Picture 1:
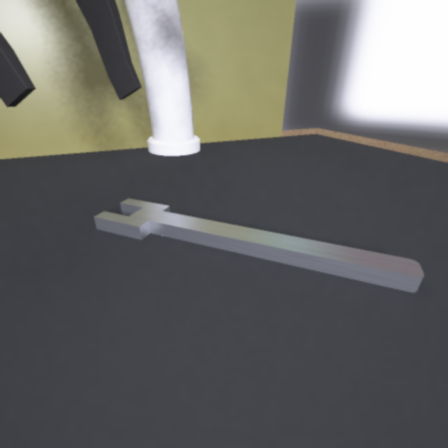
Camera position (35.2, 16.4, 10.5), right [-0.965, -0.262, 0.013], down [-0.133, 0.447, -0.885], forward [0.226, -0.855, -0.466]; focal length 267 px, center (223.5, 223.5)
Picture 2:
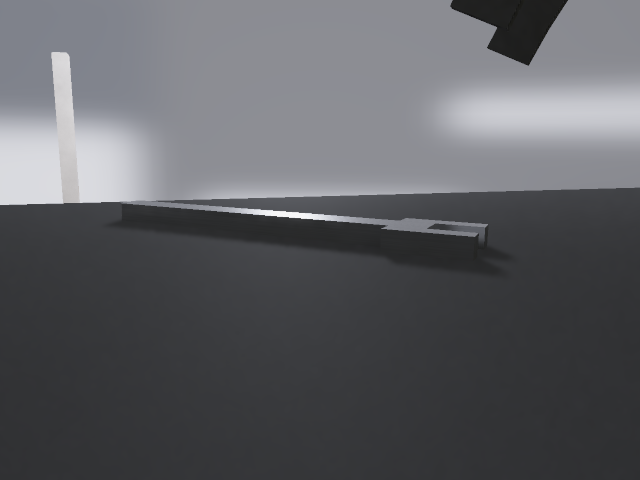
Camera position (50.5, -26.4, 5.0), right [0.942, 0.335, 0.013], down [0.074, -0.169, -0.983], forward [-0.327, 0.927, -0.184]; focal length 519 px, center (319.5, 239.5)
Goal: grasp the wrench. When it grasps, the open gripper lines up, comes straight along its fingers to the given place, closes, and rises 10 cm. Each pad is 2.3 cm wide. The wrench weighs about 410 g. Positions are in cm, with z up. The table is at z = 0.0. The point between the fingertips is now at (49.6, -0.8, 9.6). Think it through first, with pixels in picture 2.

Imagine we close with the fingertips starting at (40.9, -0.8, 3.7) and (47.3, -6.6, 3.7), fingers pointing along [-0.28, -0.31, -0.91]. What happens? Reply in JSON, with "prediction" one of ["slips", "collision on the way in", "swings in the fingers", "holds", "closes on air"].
Open fingertips: (310, 167) and (415, 178)
Their height above the table: 3.7 cm
Way in: clear.
Between the pads: nothing. They close 2.4 cm short of it.
Answer: {"prediction": "closes on air"}
